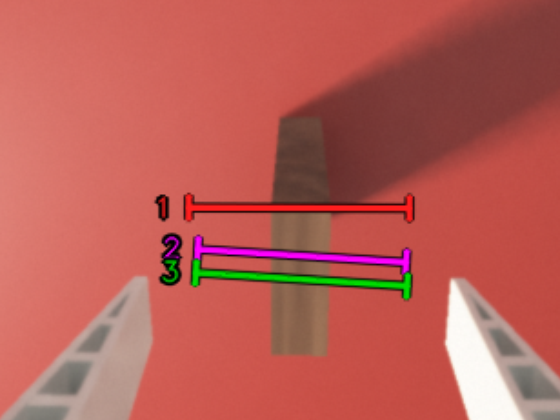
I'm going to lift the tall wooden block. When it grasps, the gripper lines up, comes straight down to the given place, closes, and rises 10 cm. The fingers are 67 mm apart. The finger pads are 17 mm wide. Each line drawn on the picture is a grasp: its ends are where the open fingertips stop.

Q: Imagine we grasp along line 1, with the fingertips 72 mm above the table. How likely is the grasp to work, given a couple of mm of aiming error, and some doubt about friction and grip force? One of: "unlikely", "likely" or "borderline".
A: likely
